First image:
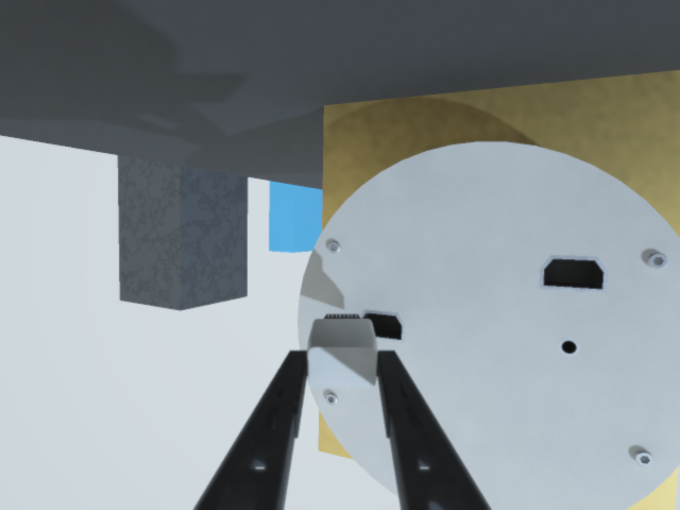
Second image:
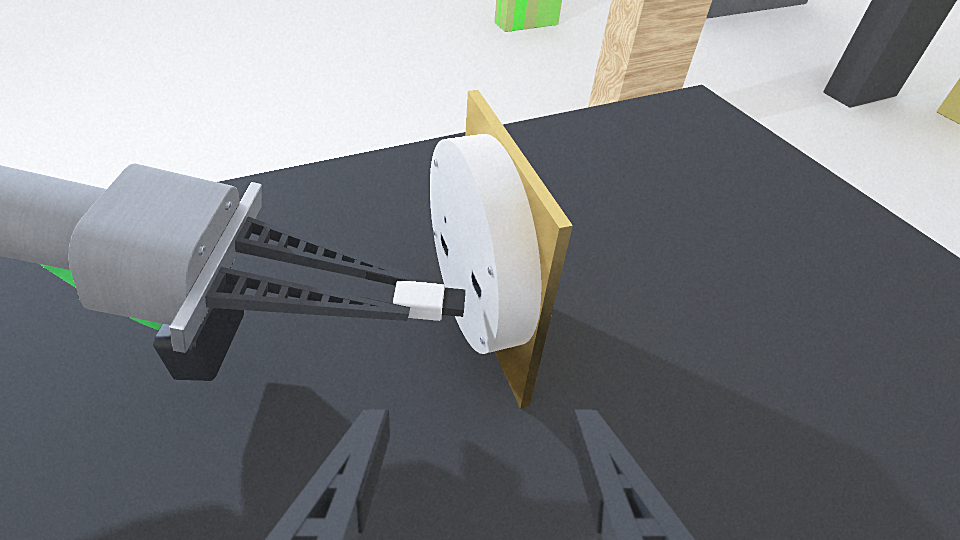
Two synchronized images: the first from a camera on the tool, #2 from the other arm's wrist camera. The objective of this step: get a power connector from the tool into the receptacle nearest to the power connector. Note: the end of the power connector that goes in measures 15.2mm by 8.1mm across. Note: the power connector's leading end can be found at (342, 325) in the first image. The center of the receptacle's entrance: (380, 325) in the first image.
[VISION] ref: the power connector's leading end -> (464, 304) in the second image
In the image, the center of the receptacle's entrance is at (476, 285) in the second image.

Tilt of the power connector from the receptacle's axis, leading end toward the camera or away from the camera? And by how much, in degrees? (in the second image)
toward, 13°
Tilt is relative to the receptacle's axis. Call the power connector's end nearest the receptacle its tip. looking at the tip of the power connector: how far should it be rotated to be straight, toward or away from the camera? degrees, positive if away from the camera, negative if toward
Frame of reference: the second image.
+13°
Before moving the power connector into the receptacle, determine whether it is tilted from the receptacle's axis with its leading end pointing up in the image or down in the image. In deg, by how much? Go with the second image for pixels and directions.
down, 18°
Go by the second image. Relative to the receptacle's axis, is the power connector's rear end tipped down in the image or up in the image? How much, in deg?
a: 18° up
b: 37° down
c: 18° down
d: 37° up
a
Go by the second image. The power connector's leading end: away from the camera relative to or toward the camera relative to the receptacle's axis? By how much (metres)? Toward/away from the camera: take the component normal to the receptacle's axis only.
toward, 0.0058 m
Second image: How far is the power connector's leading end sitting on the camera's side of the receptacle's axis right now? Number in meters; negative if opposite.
0.0058
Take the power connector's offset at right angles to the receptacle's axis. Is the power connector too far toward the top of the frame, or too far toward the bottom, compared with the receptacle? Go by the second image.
Too far toward the bottom
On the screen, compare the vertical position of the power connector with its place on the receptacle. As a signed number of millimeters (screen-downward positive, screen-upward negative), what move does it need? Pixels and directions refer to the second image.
-8.7 mm
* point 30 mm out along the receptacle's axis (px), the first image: (350, 349)
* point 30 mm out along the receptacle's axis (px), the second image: (424, 296)
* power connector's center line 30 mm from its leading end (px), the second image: (408, 299)
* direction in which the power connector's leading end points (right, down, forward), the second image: [0.99, 0.10, 0.04]
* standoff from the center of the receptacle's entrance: 0.0104 m
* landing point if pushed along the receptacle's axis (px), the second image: (482, 300)
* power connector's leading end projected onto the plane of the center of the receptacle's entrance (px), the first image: (352, 319)
